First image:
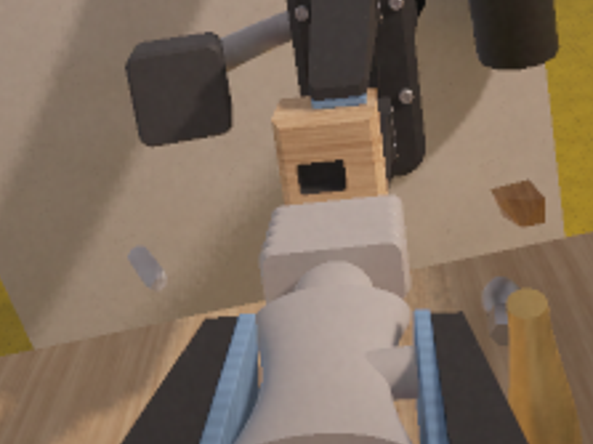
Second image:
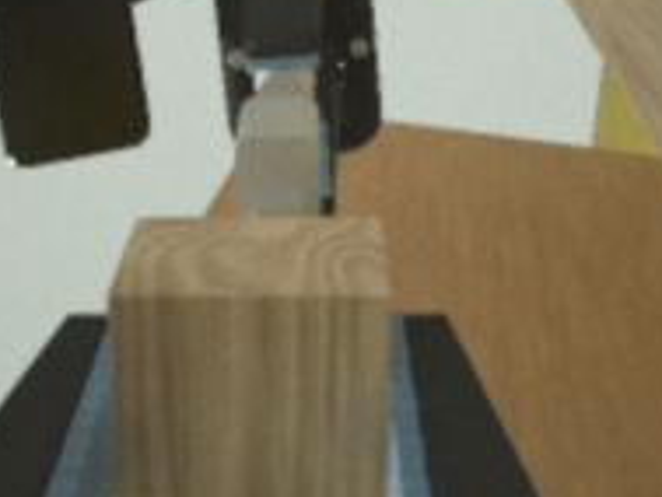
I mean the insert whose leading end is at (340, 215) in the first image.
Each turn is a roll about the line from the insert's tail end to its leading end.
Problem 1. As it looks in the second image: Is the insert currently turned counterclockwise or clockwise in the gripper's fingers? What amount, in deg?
5° clockwise
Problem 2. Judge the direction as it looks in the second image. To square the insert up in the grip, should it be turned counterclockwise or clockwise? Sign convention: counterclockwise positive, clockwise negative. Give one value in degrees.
5
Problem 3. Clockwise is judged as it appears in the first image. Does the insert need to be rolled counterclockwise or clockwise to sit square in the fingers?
Clockwise
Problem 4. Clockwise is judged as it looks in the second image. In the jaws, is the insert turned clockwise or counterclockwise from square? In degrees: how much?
5° clockwise
